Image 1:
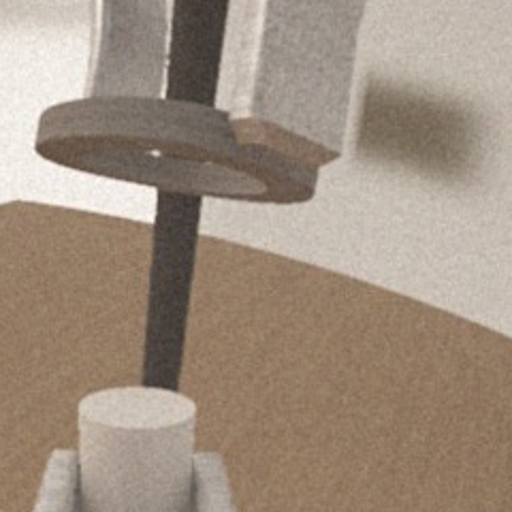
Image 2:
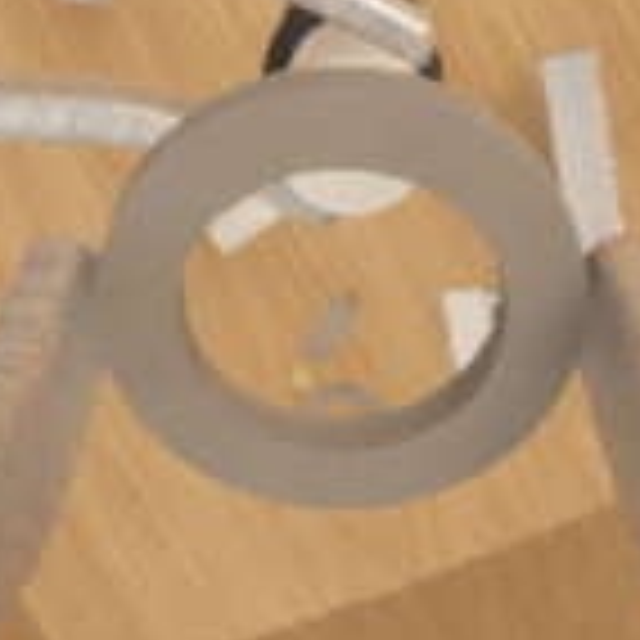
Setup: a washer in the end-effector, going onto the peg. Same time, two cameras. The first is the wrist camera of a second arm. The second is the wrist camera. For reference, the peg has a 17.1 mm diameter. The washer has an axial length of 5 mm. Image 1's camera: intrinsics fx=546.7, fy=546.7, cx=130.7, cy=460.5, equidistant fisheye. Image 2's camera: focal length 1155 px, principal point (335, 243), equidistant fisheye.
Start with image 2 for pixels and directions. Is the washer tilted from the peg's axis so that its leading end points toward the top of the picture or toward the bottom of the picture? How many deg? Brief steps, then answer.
Leading end at (341, 290)
10 mm back along its center line: (341, 361)
If it were straight, that would be at (340, 340)
The difference has a component of 21.7 px toward the bottom of the picture
At about 12.78 px/mm, that's 21.7 / 12.78 = 1.7 mm
Its back end leans asin(1.7 / 10) = 10° that way, so its leading end points toward the top of the picture
=> Up, 10 degrees
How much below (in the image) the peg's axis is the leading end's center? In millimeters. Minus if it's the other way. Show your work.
Leading end at (341, 290), peg at (352, 137)
Gap along the axis ≈ 33.3 mm
Pushed straight on, it lands at (344, 178)
Its miss has a component of 41.4 px toward the bottom of the picture
Scale that way ≈ 9.13 px/mm
Offset = 41.4 / 9.13 = 4.5 mm
=> 4.5
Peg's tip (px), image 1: (137, 405)
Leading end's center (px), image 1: (173, 173)
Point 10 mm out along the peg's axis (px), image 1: (138, 339)
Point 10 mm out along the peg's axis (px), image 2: (352, 161)
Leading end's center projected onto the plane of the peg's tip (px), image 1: (166, 403)
